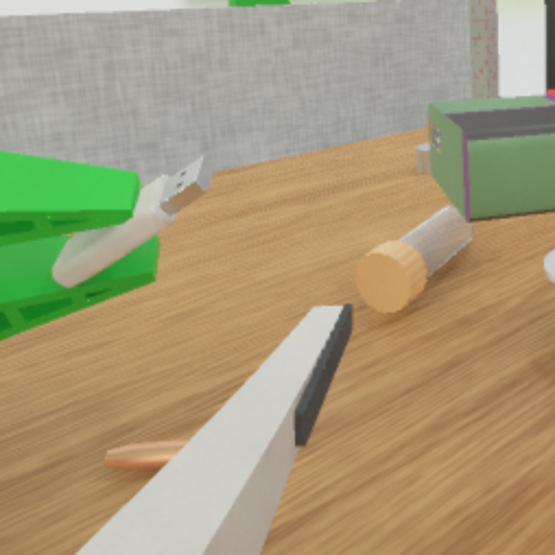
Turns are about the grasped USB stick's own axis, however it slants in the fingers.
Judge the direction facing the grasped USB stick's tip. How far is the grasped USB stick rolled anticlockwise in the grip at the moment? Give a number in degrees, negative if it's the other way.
-14
